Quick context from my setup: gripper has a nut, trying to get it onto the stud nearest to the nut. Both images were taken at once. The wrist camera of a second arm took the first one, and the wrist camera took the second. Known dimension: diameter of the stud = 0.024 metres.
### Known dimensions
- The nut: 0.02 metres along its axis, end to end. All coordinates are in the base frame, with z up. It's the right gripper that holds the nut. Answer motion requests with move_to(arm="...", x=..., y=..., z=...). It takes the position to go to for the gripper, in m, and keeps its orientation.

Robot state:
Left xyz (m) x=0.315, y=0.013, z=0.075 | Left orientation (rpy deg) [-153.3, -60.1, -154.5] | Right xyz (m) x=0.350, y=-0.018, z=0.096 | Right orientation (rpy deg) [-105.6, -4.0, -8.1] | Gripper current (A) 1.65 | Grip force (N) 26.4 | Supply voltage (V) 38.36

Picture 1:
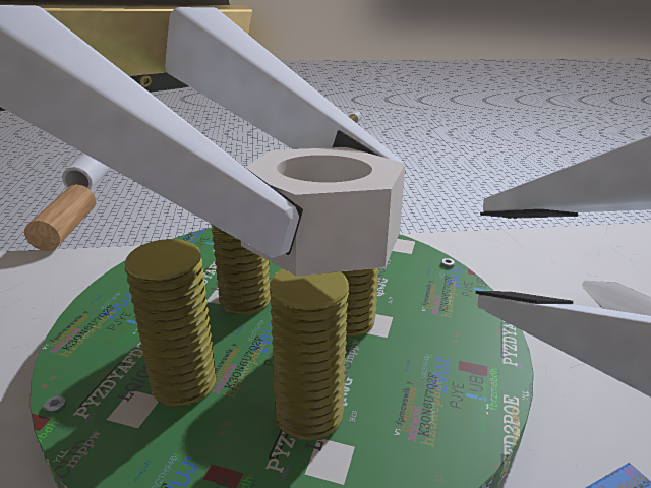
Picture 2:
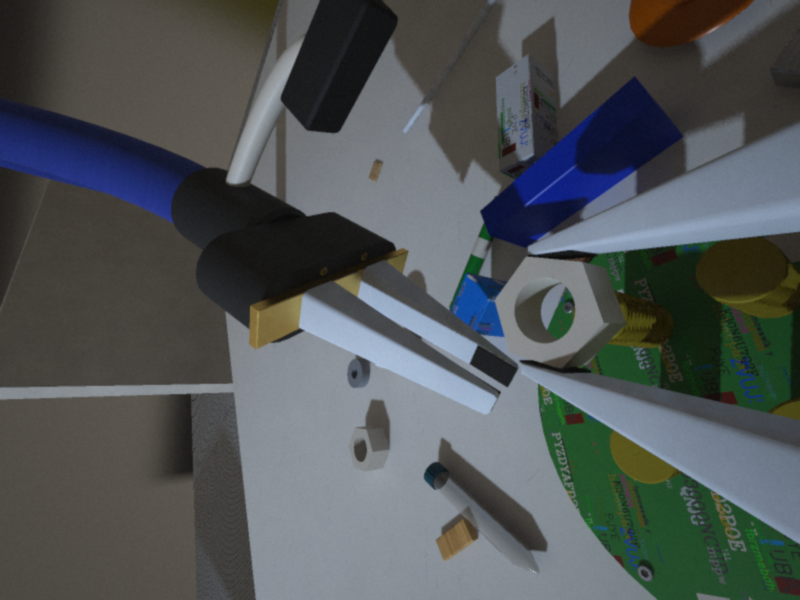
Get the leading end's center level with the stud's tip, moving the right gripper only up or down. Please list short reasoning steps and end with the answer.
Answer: Now at x=0.350, y=-0.018, z=0.096
Move by x=0.000, y=0.000, z=-0.016
x: 0.350 + 0.000 = 0.350
y: -0.018 + 0.000 = -0.018
z: 0.096 - 0.016 = 0.080
So: move_to(arm="right", x=0.350, y=-0.018, z=0.080)
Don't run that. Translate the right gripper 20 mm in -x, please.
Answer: move_to(arm="right", x=0.330, y=-0.018, z=0.096)
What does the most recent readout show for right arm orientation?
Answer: [-105.6, -4.0, -8.1]
